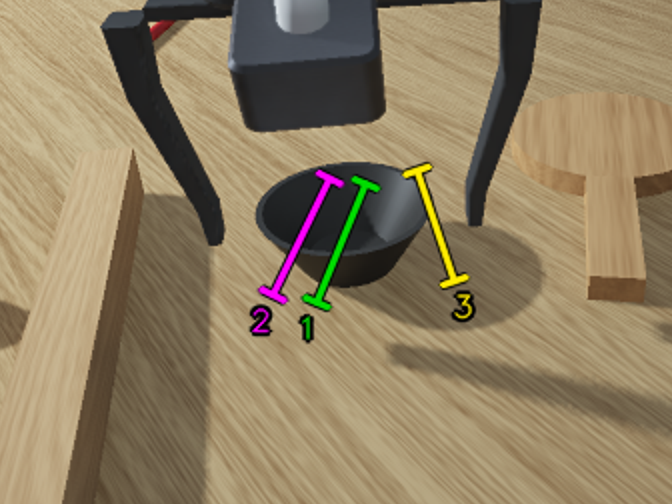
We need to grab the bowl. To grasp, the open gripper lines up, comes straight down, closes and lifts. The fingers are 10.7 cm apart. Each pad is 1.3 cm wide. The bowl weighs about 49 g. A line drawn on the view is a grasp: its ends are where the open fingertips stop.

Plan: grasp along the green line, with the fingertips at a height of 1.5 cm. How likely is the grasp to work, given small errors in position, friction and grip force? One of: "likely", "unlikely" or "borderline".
likely
